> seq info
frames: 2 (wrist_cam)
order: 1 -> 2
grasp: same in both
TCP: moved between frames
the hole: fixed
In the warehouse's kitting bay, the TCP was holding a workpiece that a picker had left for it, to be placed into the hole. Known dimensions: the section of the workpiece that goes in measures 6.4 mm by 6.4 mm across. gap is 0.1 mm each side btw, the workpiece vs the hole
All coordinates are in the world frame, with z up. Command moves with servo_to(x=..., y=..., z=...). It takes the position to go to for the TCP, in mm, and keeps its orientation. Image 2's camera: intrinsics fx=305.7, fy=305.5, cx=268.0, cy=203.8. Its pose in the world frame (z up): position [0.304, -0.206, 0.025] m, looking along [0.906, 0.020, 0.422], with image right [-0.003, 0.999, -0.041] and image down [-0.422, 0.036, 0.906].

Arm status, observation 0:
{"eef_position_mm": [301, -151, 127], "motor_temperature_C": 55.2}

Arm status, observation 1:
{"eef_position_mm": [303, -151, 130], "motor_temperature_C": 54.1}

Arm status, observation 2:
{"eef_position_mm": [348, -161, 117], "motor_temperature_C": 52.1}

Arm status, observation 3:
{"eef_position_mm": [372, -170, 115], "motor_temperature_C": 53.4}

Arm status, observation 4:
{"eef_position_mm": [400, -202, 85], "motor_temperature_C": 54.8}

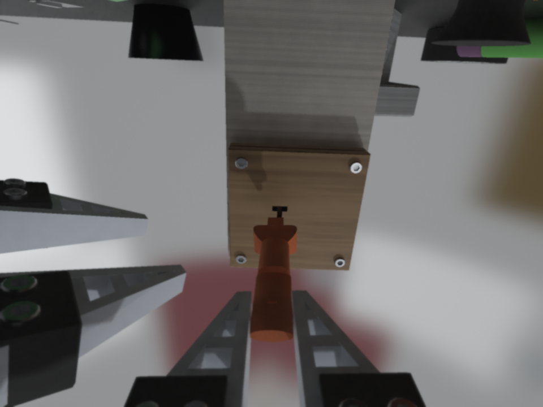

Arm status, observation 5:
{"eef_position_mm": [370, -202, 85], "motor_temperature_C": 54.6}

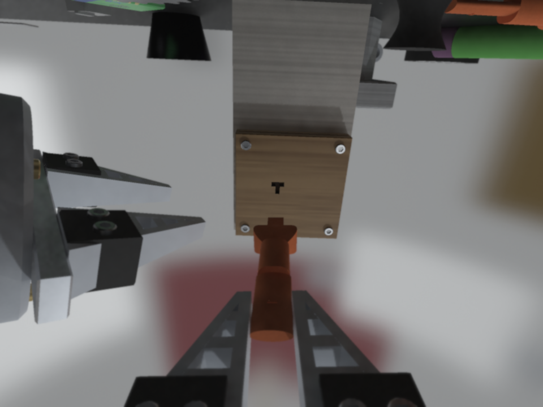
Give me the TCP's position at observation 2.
[348, -161, 117]
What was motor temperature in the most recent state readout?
54.6 C
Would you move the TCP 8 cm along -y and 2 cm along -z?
servo_to(x=370, y=-282, z=65)
